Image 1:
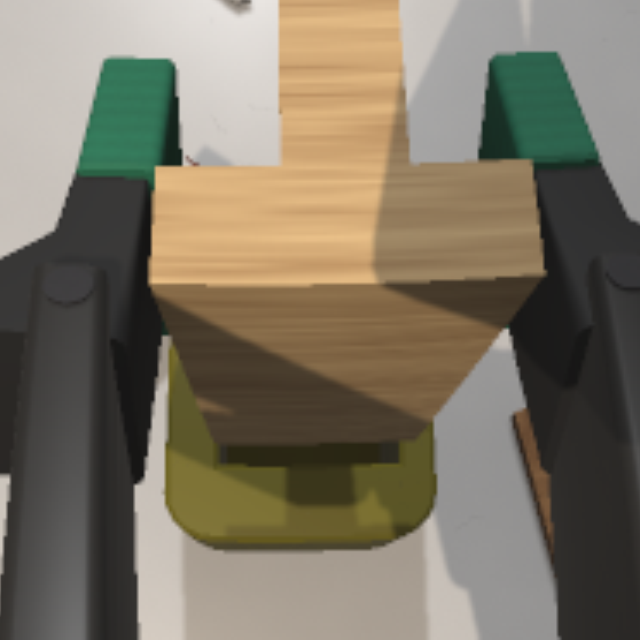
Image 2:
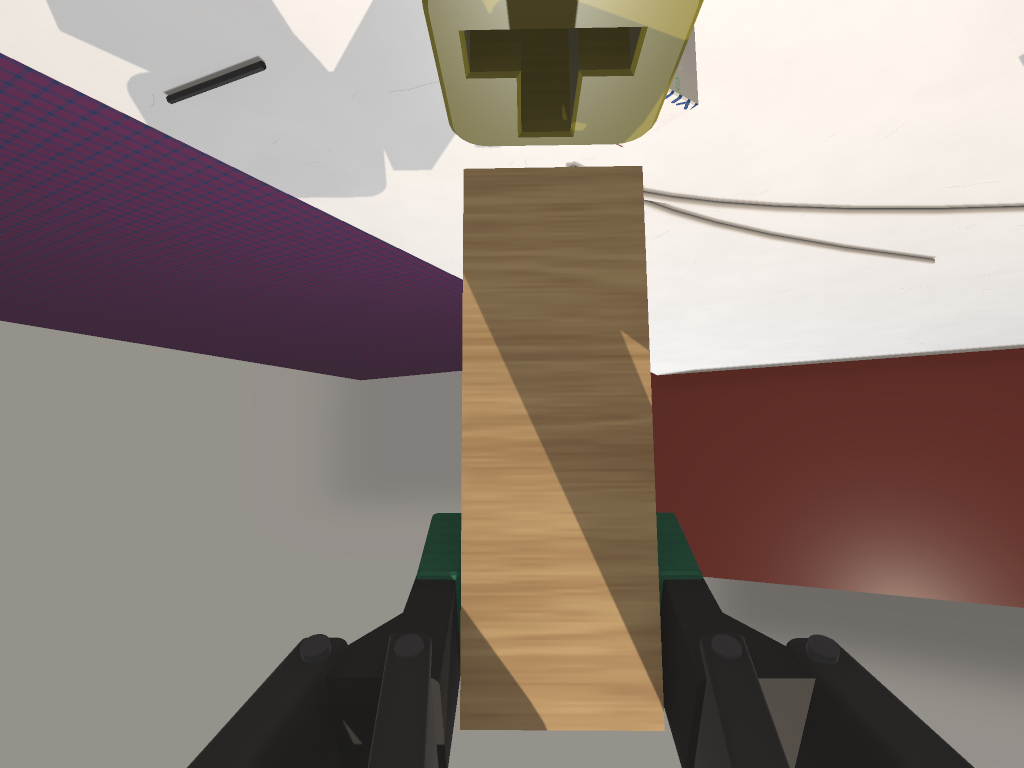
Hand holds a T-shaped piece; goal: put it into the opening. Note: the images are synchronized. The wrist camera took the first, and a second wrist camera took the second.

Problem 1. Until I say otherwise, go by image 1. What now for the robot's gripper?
It's lined up and straight, so push it straight in.
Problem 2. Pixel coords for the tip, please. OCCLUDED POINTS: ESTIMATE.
(314, 349)
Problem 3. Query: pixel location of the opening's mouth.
(308, 380)
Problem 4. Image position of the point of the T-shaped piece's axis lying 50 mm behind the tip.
(323, 276)
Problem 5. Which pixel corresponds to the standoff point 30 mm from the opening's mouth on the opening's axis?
(312, 351)
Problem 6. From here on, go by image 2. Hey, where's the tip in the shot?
(548, 207)
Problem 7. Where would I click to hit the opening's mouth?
(548, 90)
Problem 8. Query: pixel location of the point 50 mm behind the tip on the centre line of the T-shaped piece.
(551, 413)
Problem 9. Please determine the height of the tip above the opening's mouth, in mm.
30.7 mm
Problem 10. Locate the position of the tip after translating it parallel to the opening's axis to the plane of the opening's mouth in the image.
(547, 90)
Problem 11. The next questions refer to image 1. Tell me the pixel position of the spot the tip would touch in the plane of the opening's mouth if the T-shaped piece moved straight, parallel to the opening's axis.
(309, 380)
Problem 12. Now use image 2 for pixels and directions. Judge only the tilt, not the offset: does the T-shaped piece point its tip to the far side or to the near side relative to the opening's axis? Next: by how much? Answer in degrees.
0°
